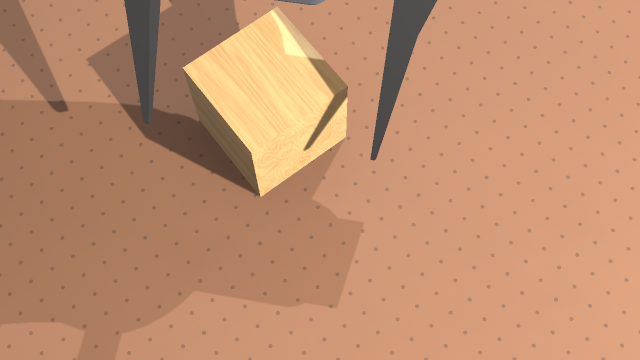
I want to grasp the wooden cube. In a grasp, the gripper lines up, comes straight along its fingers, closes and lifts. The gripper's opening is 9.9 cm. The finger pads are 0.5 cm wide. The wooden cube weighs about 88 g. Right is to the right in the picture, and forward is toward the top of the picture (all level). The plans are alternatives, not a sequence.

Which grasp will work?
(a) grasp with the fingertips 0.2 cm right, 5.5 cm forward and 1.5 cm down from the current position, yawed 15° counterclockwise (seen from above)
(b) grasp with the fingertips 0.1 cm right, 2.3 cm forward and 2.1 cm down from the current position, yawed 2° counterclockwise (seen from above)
(b)
